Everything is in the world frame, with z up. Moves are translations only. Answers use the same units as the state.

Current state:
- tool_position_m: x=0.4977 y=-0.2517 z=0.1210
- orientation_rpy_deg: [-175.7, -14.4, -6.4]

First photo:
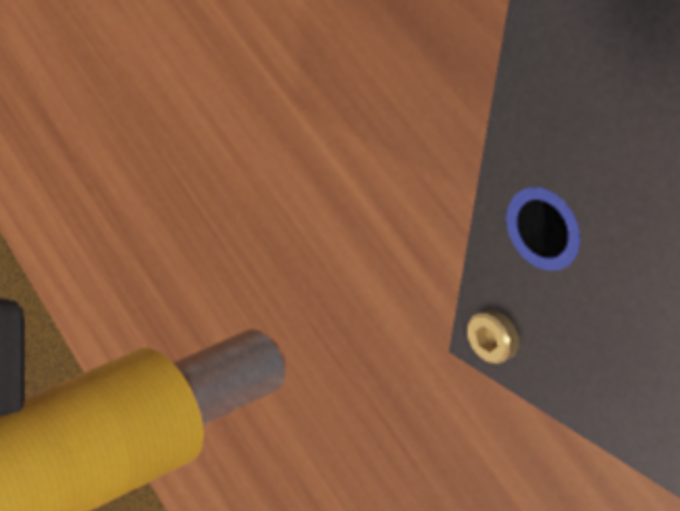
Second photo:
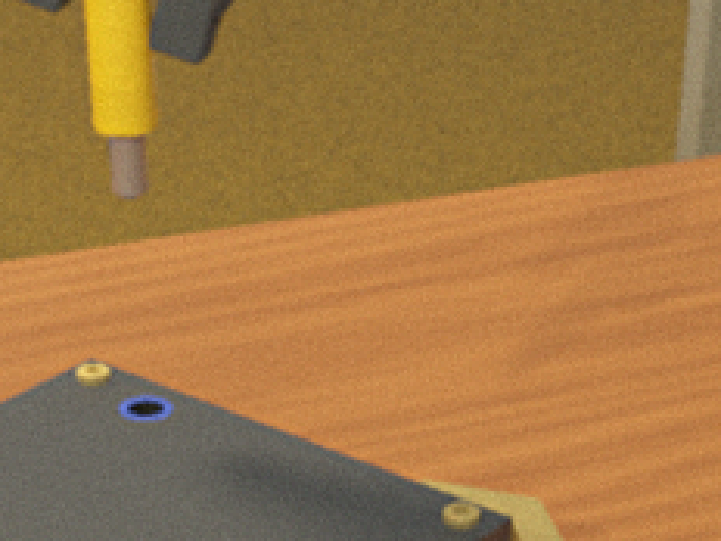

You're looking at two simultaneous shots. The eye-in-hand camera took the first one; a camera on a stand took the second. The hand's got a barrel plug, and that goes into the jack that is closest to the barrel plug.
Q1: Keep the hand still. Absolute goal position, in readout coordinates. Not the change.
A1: x=0.4977 y=-0.2517 z=0.1210
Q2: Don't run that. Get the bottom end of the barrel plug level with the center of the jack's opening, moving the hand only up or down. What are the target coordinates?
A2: x=0.4977 y=-0.2517 z=0.0827
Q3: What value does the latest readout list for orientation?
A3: [-175.7, -14.4, -6.4]
